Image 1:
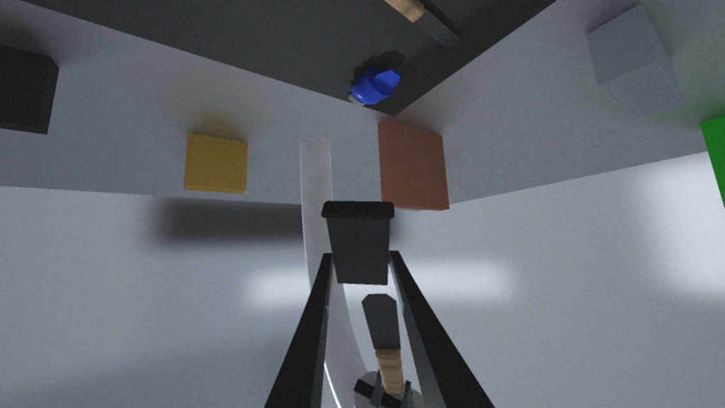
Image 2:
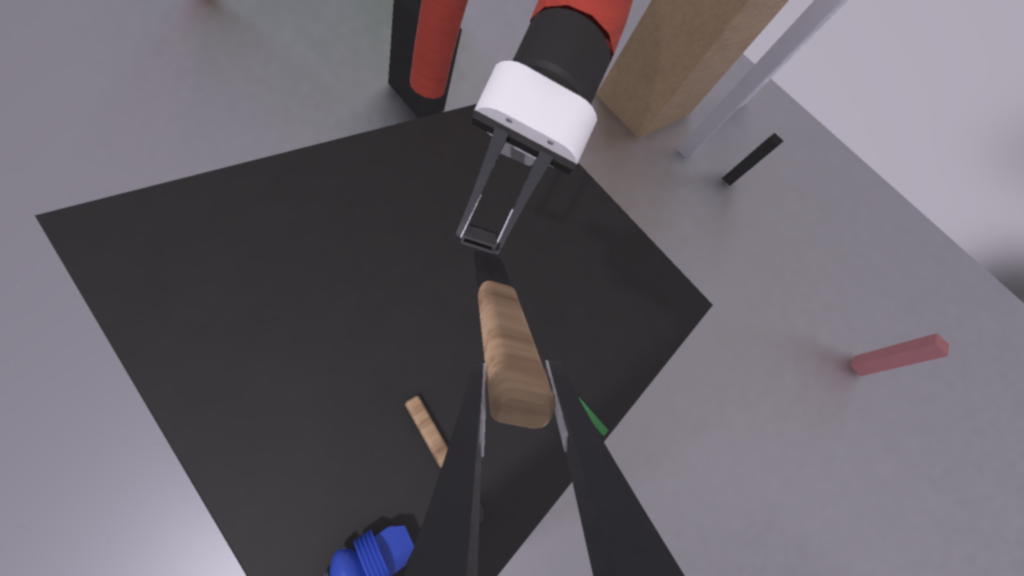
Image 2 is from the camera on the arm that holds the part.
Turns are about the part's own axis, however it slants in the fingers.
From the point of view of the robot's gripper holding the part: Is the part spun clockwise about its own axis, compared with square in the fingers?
yes

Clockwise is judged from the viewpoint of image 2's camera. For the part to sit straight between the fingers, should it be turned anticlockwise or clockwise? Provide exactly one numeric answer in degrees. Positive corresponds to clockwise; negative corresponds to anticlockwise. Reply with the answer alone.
-21

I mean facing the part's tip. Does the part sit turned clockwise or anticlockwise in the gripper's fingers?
anticlockwise
